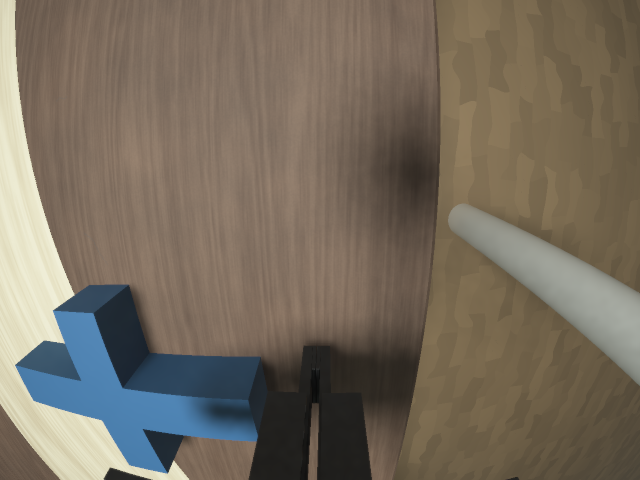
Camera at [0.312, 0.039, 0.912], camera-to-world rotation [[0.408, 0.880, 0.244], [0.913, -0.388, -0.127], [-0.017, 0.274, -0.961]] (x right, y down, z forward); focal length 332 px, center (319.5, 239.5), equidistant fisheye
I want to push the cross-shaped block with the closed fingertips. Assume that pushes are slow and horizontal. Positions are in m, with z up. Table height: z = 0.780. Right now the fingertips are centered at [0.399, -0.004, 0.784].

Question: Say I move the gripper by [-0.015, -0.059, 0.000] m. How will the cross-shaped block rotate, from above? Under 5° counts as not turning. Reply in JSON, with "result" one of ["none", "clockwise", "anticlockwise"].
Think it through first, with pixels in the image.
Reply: The push goes from [316, 363] to [200, 372].
In the image, it goes mostly left.
The center of mass is at [124, 387]. Projected to the push's height, it's at [133, 375].
The push's line passes through the center of mass.
Pushing left, through the center of mass, slides it with almost no turn.
Answer: {"result": "none"}

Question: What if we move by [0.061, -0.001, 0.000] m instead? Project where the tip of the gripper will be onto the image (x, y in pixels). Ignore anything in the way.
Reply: [359, 438]

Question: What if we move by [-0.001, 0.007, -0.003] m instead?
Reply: [330, 353]

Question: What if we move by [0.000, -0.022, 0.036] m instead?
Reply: [264, 429]

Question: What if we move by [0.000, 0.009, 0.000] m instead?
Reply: [334, 357]

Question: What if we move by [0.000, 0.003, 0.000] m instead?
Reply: [322, 361]
